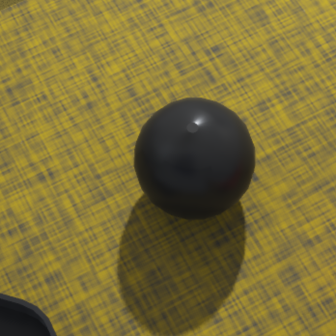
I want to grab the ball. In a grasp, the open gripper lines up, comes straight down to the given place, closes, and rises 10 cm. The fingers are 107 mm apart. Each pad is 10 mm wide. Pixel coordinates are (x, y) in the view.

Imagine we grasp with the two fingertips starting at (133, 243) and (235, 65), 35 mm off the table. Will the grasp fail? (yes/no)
no
